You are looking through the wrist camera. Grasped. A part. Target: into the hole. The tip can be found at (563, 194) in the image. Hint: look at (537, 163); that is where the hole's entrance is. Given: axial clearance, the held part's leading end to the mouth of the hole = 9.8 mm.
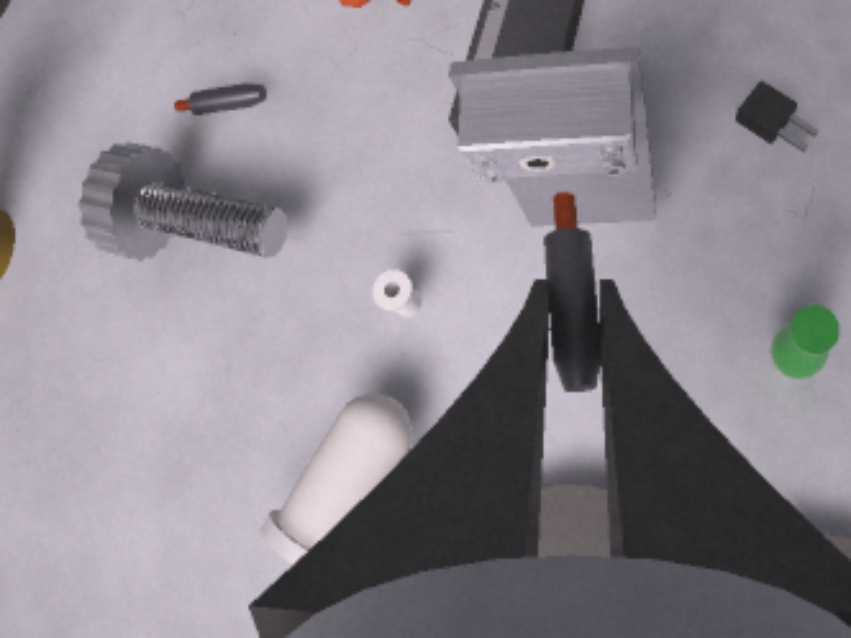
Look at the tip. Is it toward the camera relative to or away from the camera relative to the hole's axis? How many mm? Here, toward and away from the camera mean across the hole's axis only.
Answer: 4 mm toward
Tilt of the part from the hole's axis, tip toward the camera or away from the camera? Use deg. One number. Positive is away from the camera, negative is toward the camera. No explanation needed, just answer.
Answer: +2
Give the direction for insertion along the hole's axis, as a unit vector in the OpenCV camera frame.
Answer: [-0.01, -0.97, 0.23]
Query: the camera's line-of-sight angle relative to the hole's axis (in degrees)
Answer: 66
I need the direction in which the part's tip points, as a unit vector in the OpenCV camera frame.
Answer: [-0.08, -0.96, 0.26]
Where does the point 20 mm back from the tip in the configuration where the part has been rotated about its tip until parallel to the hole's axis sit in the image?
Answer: (563, 274)
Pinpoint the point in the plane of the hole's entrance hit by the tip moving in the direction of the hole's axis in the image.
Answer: (563, 157)
